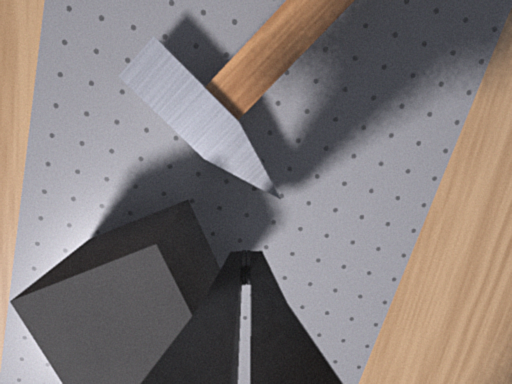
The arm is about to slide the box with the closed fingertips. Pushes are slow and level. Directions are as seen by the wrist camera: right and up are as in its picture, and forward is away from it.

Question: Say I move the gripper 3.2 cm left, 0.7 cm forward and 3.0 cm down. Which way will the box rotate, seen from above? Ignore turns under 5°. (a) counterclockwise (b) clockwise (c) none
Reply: b

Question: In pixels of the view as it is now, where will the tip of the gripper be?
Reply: (179, 320)

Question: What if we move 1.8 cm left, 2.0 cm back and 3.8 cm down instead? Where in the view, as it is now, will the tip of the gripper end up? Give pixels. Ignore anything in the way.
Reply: (200, 367)

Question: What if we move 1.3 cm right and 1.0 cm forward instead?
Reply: (273, 255)
